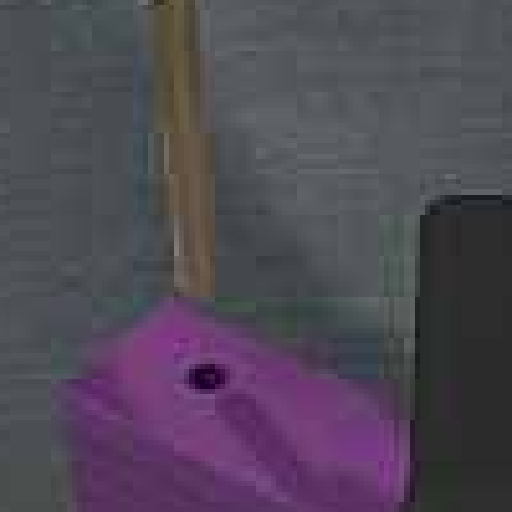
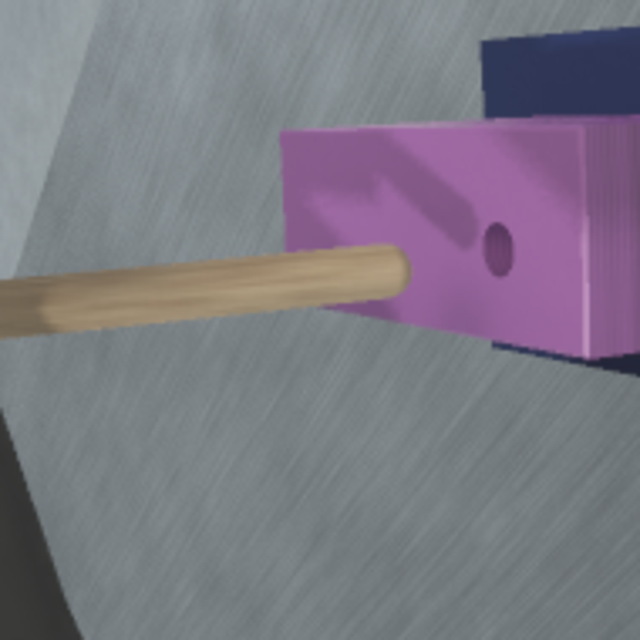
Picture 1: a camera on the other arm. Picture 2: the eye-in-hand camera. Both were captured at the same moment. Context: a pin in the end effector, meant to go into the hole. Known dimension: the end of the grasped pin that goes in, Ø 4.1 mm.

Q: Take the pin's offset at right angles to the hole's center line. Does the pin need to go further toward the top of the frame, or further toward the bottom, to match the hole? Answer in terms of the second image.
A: Further toward the top
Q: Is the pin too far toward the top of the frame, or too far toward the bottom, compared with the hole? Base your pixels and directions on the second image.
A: Too far toward the bottom
